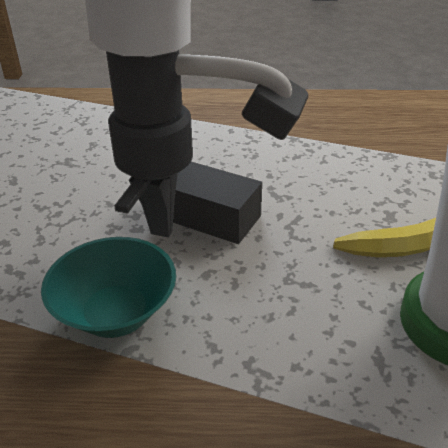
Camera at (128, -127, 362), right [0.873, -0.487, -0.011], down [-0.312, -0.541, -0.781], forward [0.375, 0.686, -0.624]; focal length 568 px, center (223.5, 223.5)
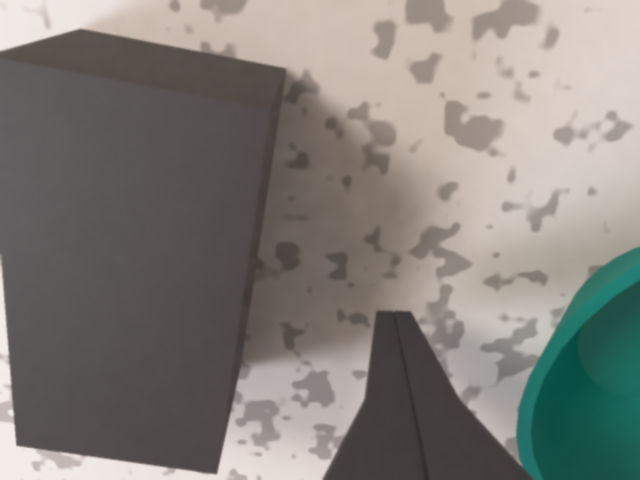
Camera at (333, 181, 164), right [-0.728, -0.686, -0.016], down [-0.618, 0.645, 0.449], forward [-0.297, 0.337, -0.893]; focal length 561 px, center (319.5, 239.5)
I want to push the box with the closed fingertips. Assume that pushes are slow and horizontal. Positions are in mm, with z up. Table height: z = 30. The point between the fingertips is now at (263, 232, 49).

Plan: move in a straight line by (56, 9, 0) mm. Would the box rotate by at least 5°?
Yes

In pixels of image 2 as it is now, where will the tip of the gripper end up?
(193, 220)

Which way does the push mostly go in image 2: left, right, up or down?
left
